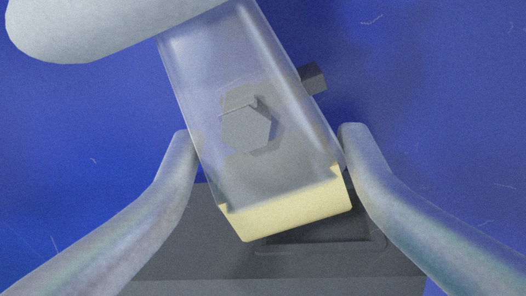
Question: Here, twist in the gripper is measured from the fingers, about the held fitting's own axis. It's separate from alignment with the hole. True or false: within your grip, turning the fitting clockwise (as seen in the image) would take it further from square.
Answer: False
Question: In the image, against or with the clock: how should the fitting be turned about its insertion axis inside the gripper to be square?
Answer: with the clock
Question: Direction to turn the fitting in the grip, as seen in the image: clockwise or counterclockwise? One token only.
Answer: clockwise
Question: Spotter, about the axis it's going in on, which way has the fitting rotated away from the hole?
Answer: Counterclockwise
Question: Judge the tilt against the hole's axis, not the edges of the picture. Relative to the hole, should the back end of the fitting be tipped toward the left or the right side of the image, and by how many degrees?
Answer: Toward the right side, 11 degrees
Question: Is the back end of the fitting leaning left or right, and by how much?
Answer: Left, 11°
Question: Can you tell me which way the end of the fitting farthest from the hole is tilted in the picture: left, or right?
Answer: Left
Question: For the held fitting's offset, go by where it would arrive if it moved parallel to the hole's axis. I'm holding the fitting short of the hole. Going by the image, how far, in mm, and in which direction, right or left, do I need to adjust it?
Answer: 5 mm, right
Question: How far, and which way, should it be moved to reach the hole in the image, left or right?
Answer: 5 mm right
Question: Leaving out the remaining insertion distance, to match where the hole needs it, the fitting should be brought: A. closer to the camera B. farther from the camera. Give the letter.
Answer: B
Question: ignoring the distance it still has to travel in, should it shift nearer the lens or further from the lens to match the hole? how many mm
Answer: further from the lens, 4 mm
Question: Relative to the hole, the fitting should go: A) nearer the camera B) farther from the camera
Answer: B
